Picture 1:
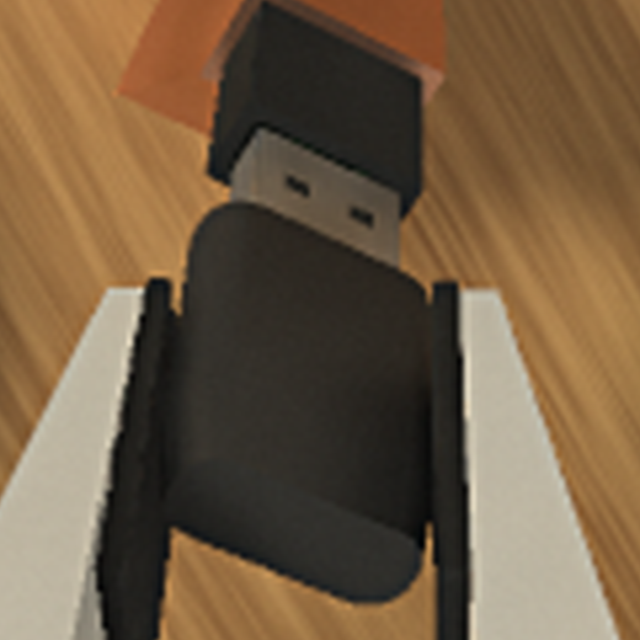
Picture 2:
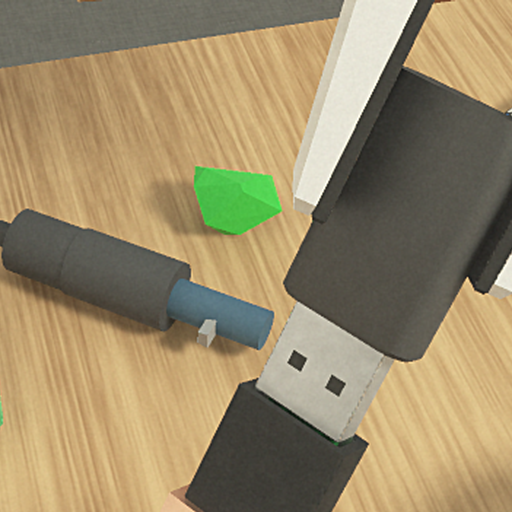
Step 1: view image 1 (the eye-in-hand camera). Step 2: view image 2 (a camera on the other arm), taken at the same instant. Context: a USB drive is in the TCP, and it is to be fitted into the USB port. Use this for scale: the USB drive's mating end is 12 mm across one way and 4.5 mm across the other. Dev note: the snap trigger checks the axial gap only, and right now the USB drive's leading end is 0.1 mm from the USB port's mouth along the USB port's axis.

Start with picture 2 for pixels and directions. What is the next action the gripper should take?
It's lined up and straight, so guide it straight in.

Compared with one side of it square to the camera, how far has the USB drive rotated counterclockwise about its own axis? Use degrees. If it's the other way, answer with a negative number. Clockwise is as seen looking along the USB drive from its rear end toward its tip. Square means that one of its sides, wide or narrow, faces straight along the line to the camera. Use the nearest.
-18

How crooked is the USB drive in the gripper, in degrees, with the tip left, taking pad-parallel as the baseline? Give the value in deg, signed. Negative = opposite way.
0

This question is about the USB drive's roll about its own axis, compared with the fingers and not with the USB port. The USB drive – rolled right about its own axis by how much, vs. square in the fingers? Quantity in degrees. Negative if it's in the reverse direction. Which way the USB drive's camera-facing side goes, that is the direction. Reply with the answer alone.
-30
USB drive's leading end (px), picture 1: x=317, y=181
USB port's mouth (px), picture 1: x=314, y=180
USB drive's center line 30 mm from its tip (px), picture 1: x=300, y=438
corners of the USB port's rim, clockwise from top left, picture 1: x=256, y=119, x=403, y=190, x=371, y=238, x=225, y=169
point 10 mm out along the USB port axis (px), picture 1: x=309, y=255
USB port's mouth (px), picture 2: x=303, y=413
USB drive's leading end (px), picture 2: x=303, y=412
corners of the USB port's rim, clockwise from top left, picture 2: x=251, y=388, x=271, y=382, x=356, y=439, x=339, y=448
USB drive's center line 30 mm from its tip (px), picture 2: x=425, y=176
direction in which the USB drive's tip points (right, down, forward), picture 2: [-0.38, 0.85, 0.37]
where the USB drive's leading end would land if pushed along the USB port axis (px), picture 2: x=302, y=413
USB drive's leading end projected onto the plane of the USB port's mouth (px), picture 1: x=317, y=180
